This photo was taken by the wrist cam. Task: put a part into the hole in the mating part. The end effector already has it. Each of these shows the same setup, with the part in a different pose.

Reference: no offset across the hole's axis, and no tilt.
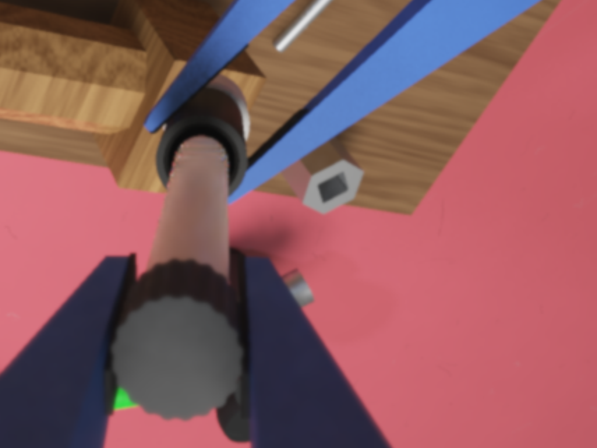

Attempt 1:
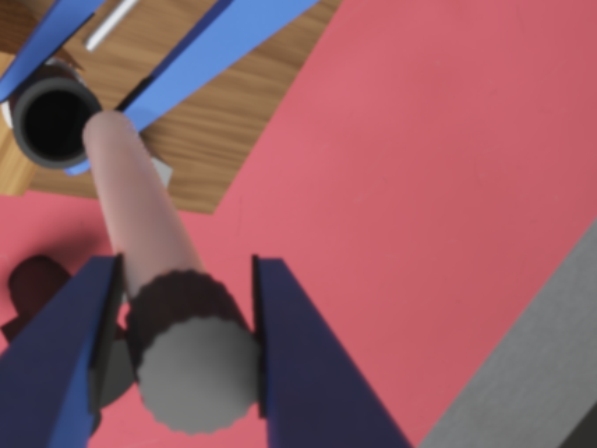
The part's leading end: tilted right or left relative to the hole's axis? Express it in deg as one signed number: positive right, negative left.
+2
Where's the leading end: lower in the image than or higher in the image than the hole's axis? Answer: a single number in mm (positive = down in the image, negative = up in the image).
+2.2
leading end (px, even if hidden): (109, 135)
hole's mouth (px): (58, 124)
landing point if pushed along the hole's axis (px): (108, 133)

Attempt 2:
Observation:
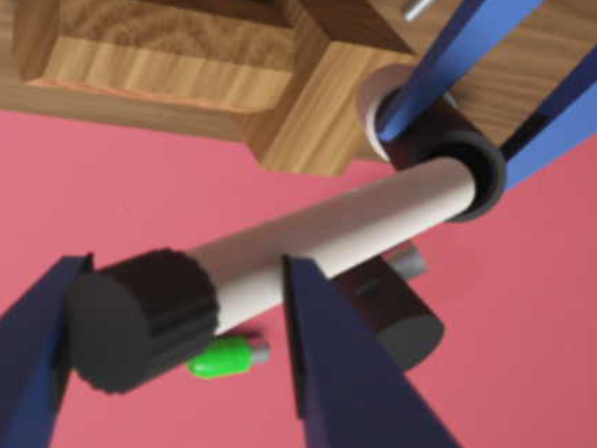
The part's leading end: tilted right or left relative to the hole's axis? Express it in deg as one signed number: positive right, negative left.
+33
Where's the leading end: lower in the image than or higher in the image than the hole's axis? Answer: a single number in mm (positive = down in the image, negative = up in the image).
0.0
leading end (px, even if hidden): (447, 185)
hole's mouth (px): (457, 177)
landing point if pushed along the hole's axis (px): (441, 176)

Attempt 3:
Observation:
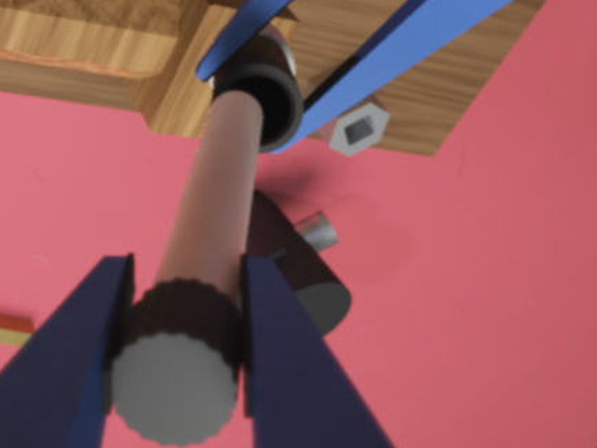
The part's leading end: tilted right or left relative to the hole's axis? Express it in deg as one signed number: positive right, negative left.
+4
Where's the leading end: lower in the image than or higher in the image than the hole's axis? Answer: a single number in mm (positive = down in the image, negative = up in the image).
+0.6
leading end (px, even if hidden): (235, 115)
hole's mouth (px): (257, 109)
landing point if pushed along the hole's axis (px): (235, 111)

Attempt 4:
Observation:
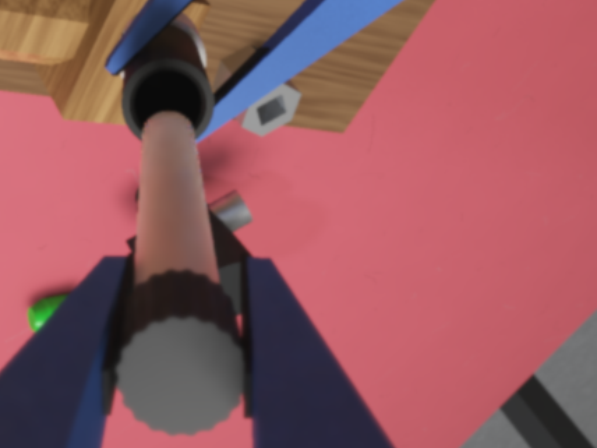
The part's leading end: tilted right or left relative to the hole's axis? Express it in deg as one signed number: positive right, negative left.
+1
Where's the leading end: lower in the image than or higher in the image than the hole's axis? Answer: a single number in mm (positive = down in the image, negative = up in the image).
+6.5
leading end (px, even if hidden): (168, 135)
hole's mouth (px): (168, 104)
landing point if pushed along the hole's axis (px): (168, 135)

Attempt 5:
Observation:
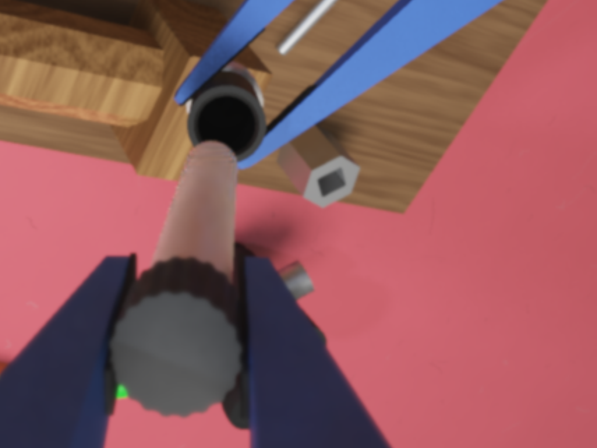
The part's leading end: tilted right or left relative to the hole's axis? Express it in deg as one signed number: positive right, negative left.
+2
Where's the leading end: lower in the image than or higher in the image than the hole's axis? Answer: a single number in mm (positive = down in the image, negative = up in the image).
+4.2
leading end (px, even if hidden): (211, 166)
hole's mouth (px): (226, 125)
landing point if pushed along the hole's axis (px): (211, 142)

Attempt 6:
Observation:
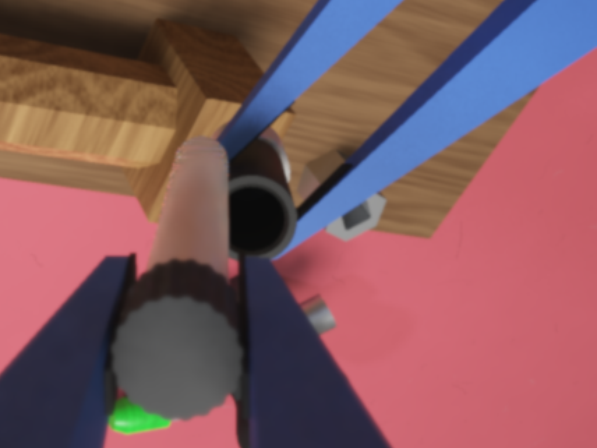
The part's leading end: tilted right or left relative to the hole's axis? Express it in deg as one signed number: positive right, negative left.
0
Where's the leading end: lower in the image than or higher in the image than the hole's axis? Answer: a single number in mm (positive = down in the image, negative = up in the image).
-12.8
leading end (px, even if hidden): (201, 161)
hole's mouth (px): (251, 220)
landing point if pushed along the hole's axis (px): (201, 159)

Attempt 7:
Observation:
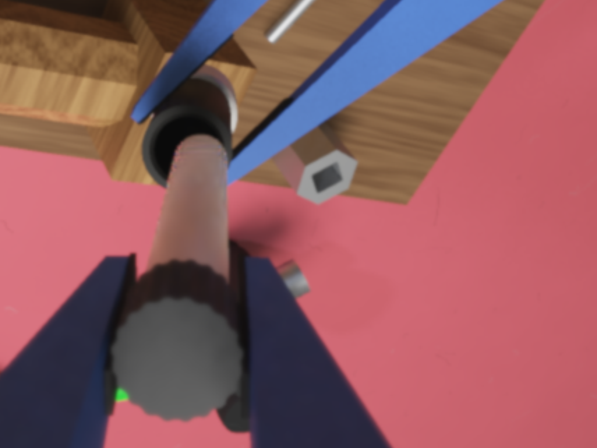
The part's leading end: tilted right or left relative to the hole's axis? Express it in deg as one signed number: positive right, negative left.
0
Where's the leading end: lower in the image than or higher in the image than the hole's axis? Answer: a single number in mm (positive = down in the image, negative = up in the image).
+1.5
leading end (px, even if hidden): (200, 159)
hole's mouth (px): (186, 150)
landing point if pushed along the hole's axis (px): (201, 157)
